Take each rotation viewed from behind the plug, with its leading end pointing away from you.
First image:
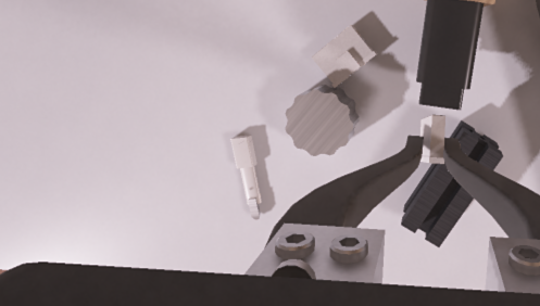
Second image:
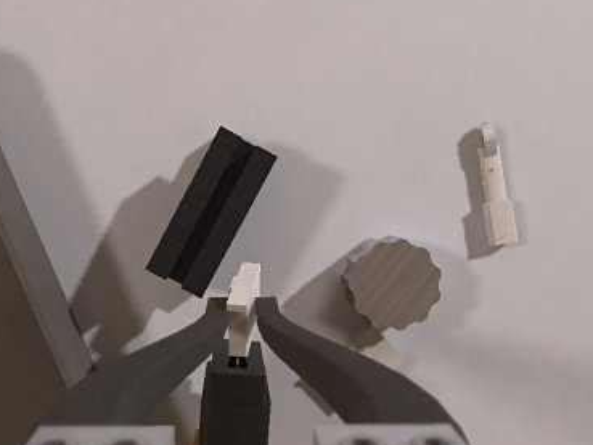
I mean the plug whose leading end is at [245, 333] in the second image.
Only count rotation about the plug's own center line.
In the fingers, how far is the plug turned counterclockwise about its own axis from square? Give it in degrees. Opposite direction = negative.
-10
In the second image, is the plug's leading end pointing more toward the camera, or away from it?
Away
